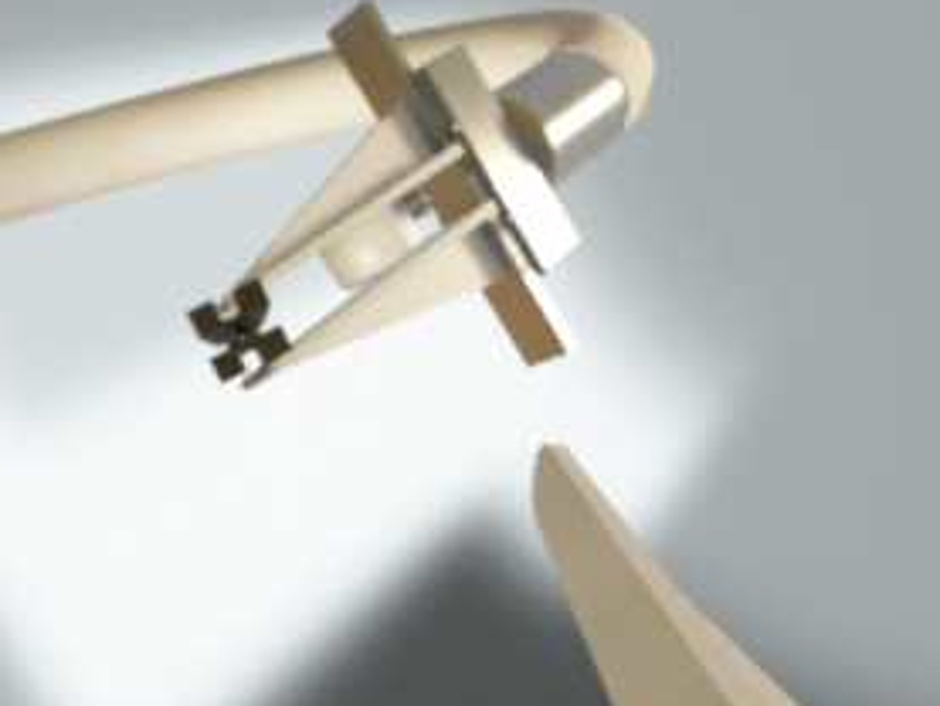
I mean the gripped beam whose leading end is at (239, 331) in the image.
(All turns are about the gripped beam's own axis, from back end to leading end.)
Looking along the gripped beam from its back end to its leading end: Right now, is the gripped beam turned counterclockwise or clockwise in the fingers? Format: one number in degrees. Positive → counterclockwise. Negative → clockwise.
+7

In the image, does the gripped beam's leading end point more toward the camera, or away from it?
toward
